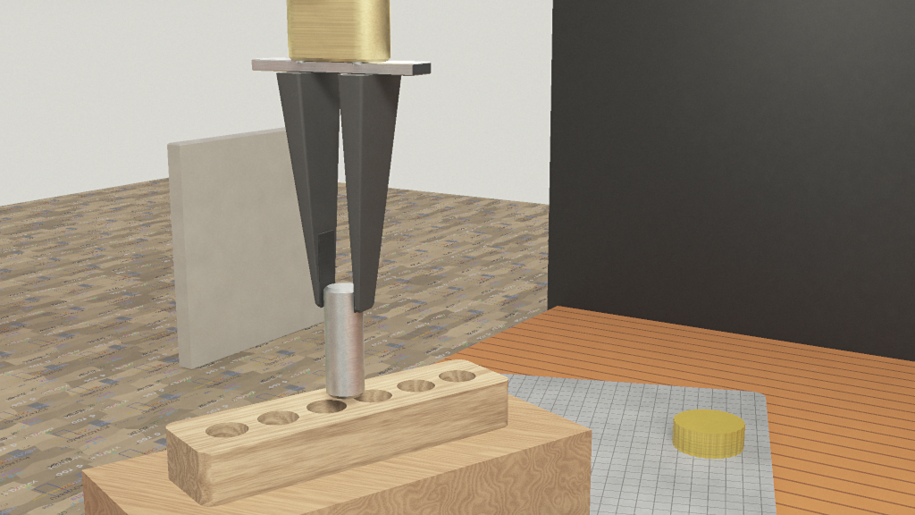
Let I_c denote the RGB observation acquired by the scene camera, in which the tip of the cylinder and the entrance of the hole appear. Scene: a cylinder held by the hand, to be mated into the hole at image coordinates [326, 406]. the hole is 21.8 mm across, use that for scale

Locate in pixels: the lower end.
(345, 394)
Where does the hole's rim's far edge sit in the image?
(326, 399)
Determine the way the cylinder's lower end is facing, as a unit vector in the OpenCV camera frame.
[0.01, 0.99, 0.16]
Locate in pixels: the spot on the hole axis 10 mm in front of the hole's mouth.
(326, 388)
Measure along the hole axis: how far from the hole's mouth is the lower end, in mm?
4.6 mm
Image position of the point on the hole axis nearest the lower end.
(326, 398)
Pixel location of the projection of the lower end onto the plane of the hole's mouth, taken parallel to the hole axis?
(345, 402)
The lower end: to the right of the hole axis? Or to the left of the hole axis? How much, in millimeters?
right, 10.3 mm
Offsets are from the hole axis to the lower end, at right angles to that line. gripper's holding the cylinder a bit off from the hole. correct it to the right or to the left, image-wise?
to the left
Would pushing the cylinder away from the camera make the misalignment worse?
Yes
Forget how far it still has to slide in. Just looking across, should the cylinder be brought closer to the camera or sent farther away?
closer
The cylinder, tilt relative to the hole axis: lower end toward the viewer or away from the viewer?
toward
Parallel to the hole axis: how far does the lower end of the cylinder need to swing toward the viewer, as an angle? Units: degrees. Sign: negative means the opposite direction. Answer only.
-3
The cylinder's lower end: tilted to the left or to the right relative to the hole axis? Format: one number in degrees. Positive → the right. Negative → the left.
0
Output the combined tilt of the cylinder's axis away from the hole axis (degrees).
3 deg
